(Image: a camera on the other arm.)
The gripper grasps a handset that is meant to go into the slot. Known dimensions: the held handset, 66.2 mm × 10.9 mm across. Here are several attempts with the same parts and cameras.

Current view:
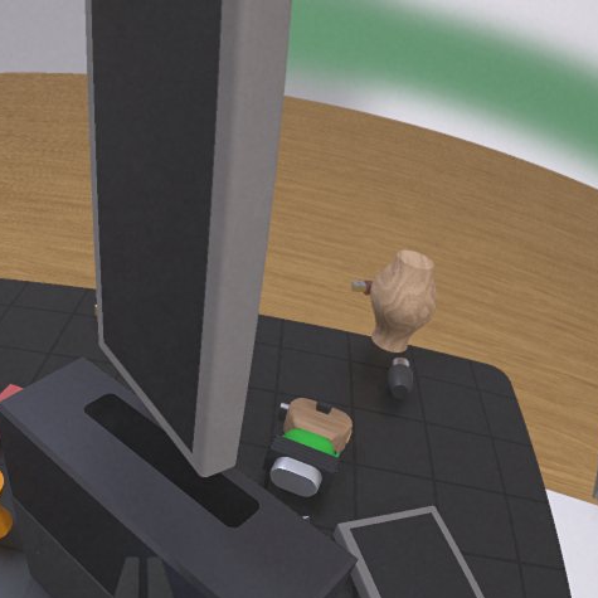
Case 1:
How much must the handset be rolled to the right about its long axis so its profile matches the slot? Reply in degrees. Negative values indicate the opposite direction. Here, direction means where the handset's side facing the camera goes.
+17
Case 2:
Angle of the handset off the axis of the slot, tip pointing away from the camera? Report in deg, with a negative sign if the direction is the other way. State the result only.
-1
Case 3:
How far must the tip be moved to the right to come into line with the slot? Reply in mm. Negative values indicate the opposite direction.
+3.0
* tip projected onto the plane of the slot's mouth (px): (156, 451)

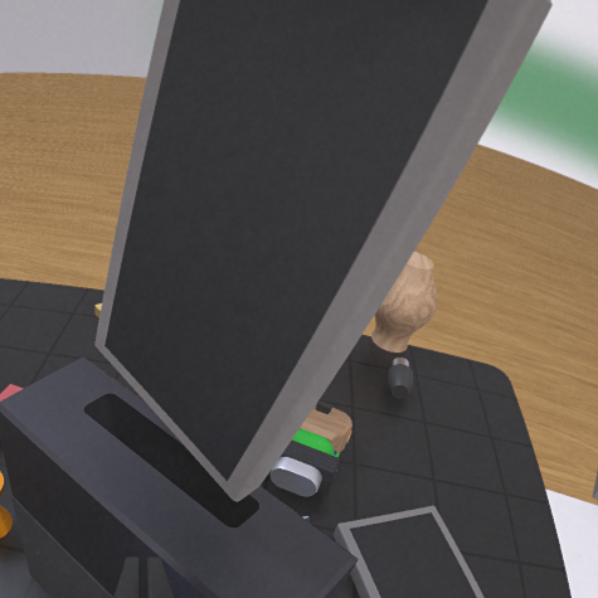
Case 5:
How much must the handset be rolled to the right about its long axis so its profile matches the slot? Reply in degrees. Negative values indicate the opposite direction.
+4
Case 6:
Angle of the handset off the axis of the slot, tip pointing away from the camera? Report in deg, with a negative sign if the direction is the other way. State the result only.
+10
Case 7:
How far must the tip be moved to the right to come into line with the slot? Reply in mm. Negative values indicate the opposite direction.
-1.1
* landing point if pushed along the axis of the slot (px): (169, 456)

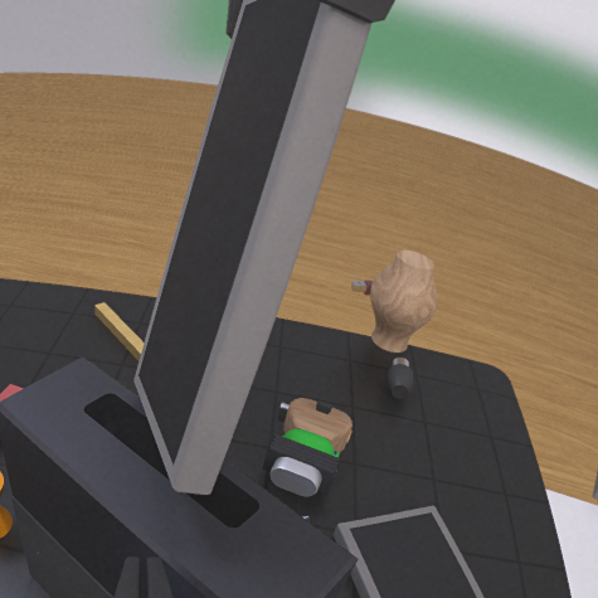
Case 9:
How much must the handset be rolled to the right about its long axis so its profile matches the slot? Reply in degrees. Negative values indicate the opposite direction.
+35
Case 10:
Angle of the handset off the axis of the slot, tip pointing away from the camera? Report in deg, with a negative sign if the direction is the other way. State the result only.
-17
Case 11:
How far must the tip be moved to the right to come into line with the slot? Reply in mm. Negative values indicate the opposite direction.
+0.5
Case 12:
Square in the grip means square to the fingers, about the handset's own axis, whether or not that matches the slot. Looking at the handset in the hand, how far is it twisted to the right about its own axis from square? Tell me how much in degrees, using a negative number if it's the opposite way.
+3
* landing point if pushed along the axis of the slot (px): (164, 453)

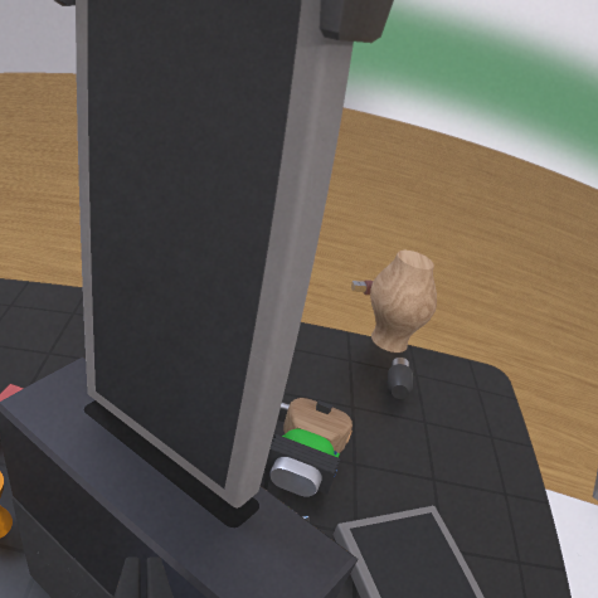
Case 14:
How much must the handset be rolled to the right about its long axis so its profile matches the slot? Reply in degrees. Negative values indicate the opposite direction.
0
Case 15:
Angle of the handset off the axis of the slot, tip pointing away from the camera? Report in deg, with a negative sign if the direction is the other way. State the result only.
0
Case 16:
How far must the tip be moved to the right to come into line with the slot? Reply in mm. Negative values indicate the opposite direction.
0.0
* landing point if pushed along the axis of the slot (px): (166, 453)

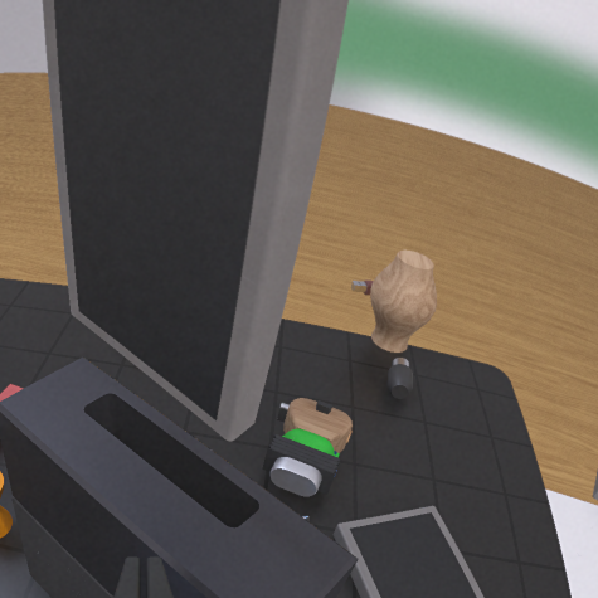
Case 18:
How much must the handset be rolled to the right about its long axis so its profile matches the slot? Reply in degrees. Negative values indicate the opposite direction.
0
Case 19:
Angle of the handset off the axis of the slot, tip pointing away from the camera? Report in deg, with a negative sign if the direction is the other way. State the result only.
+9
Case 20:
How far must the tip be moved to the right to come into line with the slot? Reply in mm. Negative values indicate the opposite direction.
+4.7
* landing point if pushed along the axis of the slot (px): (152, 444)

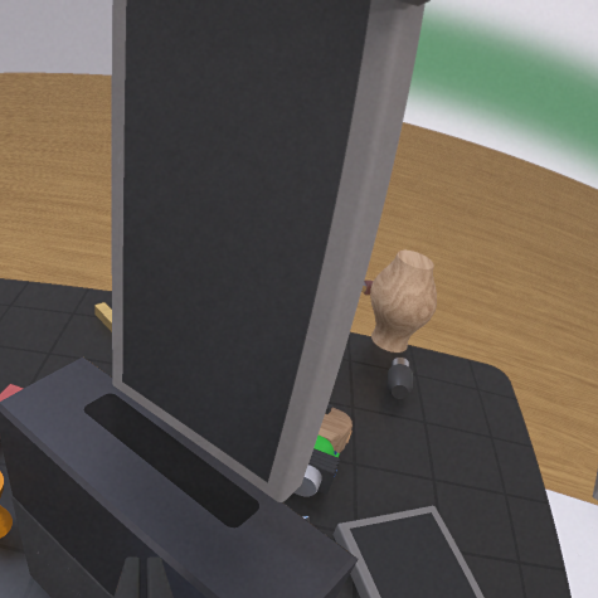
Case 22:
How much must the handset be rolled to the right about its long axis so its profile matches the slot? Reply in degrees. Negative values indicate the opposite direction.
-1
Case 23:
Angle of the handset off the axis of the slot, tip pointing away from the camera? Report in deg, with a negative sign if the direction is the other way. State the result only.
0
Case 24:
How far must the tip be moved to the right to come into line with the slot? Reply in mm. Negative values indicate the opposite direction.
-9.9
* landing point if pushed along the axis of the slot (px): (196, 468)

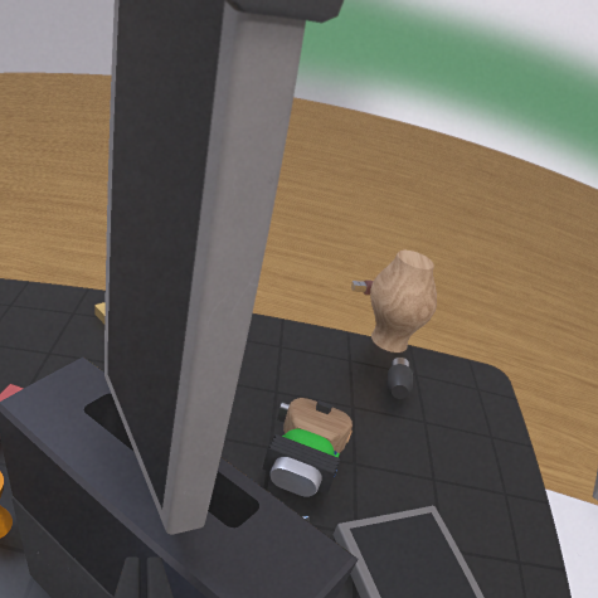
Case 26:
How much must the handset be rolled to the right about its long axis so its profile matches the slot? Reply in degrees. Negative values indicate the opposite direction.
+26
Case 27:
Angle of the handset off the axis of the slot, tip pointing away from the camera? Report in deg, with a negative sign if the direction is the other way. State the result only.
+2
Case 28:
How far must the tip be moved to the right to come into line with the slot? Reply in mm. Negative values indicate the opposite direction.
+5.5
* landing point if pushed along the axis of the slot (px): (147, 467)

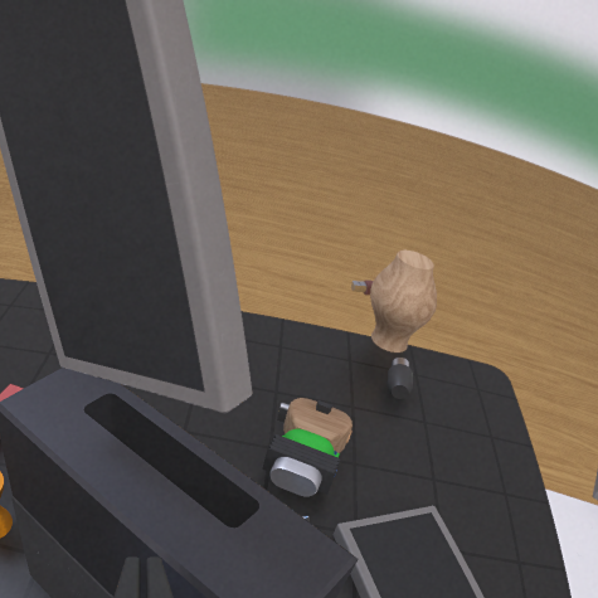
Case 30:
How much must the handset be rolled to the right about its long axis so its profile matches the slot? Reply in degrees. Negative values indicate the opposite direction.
-1
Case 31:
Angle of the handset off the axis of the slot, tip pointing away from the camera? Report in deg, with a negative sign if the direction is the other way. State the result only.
-15
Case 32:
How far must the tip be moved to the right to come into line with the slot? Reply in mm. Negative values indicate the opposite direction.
+7.4
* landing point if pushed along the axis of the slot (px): (141, 468)
